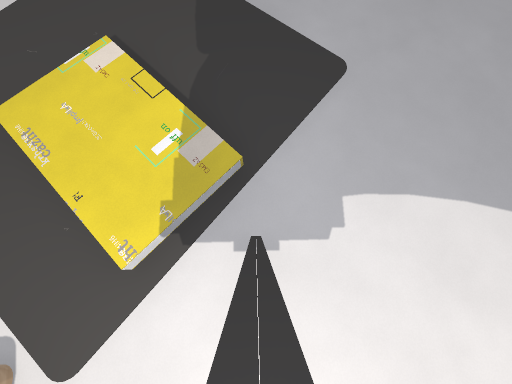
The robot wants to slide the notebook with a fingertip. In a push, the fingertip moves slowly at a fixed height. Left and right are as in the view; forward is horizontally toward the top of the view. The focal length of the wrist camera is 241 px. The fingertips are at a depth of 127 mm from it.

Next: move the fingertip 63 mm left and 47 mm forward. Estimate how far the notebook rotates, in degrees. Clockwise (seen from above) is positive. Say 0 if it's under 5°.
0
